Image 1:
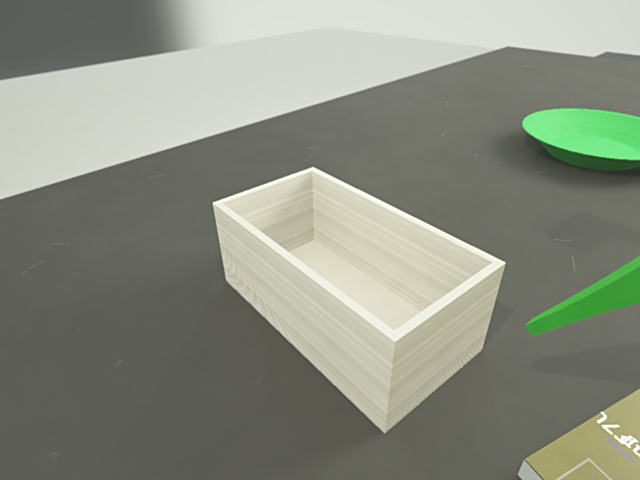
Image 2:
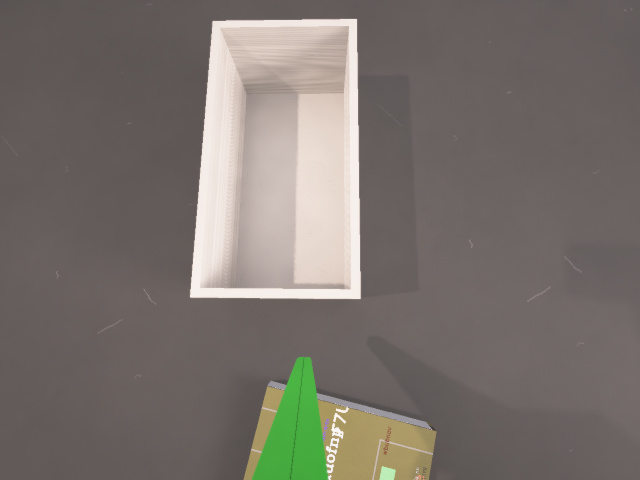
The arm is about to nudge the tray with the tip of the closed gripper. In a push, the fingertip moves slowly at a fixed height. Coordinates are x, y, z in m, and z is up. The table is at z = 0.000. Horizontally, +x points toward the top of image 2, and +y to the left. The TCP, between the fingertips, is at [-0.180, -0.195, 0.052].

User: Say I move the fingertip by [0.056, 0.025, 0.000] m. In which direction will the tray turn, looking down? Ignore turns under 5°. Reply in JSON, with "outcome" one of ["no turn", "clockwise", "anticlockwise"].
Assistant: {"outcome": "clockwise"}

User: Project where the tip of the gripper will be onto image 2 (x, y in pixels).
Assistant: [252, 234]

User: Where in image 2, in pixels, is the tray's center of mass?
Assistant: [288, 175]

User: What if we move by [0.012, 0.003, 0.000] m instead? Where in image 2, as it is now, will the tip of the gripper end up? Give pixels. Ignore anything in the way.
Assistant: [296, 332]
